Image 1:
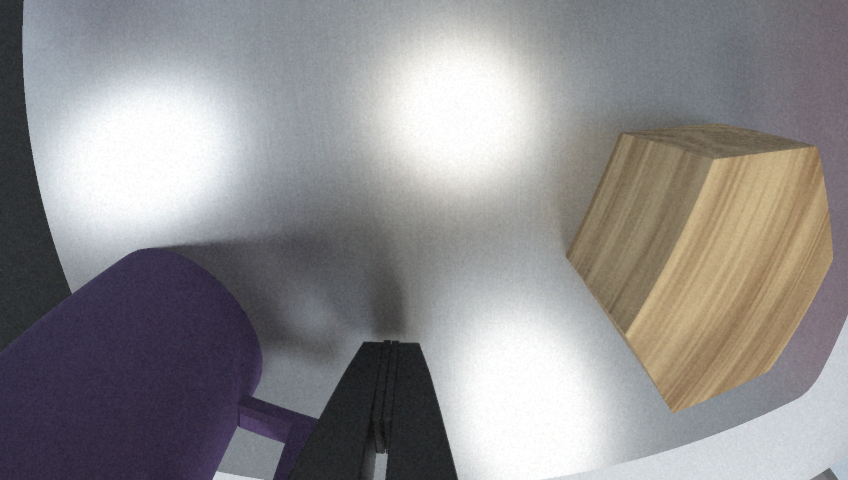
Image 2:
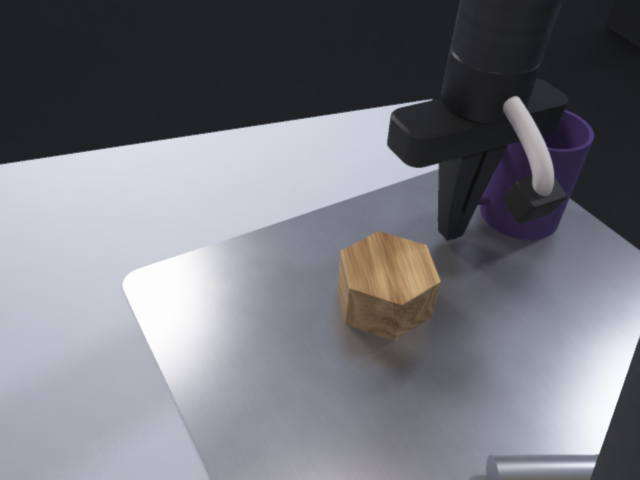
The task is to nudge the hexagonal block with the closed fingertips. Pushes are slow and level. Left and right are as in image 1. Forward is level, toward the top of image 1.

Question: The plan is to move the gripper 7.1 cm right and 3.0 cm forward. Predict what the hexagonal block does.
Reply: It slides along with almost no turn.

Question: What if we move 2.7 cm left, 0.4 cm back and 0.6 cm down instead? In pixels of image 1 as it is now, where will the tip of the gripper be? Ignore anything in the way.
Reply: [316, 352]
